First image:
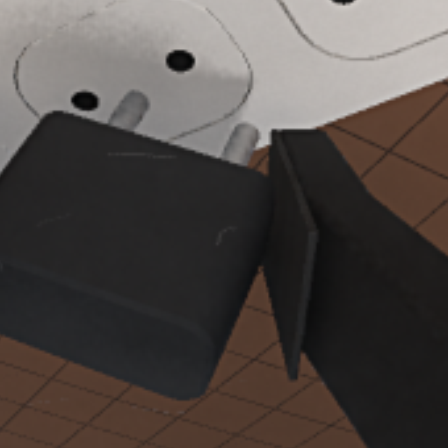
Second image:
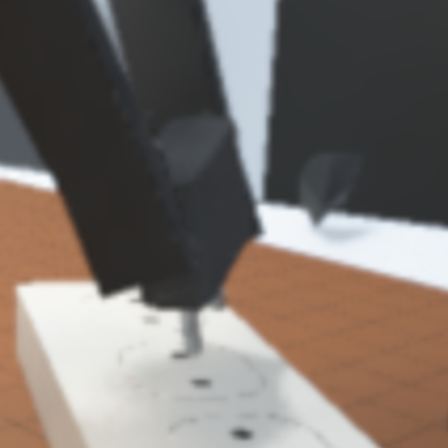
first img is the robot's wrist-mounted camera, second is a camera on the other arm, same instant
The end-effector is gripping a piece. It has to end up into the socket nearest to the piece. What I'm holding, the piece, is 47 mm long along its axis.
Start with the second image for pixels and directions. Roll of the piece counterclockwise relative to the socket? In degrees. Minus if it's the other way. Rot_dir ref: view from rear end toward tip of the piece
-34

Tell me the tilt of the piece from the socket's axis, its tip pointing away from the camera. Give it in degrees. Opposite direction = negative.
16

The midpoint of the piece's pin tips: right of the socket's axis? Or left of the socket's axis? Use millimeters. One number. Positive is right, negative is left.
3

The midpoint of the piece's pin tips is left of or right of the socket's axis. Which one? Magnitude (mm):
Right, 3 mm

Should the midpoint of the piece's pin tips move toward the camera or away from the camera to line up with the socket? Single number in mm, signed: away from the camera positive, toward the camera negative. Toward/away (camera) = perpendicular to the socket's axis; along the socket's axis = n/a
-10

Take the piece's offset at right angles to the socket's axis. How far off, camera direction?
10 mm too far from the camera.

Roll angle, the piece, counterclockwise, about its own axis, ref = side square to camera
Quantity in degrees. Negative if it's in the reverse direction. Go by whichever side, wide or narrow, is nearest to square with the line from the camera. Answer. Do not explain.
-22

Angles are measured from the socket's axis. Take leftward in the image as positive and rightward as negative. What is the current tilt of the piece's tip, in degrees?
-10°

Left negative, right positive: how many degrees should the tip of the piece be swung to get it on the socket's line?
-10°

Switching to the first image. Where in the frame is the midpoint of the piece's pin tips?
[192, 115]

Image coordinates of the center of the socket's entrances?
[131, 81]

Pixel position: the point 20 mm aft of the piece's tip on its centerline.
[147, 193]

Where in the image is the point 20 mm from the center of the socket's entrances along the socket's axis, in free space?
[121, 170]

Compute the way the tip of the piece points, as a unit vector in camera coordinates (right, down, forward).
[0.41, -0.59, 0.70]

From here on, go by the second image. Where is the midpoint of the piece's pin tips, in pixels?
[206, 329]

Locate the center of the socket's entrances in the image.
[190, 368]

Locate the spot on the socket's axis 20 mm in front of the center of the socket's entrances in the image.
[195, 285]

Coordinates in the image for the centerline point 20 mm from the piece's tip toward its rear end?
[196, 257]

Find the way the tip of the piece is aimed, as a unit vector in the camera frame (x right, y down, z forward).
[0.17, 0.86, 0.48]

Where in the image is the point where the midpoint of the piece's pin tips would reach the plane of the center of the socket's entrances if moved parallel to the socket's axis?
[205, 355]

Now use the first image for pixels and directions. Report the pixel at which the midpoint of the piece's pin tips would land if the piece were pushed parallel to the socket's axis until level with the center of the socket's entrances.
[193, 87]
